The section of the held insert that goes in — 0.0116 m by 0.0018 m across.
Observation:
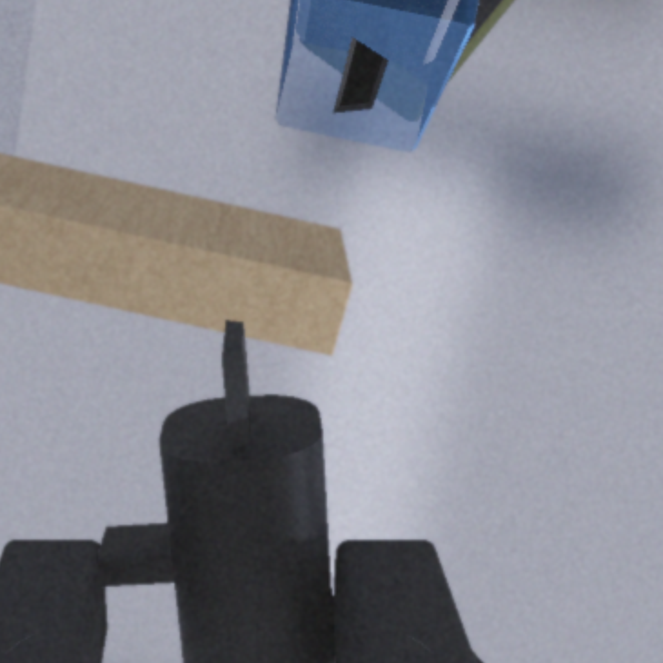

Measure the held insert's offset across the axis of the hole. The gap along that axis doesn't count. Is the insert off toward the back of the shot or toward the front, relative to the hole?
Toward the back
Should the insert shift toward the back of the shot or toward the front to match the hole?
Toward the front
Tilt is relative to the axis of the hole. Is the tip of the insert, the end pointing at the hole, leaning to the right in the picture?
No
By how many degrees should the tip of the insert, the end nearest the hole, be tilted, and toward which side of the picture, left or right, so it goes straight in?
16° to the right
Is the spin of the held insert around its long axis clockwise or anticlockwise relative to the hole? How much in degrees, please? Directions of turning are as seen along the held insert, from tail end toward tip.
0°
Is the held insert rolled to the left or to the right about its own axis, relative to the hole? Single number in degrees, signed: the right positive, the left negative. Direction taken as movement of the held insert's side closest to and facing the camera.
0
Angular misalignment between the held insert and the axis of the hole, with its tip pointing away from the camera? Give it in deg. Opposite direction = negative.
-30
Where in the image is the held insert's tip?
x=233, y=335
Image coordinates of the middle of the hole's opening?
x=360, y=82
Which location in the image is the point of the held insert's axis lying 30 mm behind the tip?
x=257, y=624
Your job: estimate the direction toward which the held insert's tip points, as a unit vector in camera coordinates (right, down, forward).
[-0.08, -0.95, -0.29]
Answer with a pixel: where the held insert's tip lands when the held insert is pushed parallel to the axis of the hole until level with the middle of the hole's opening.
x=293, y=72
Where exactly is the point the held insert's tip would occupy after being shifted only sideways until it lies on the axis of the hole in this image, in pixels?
x=303, y=349
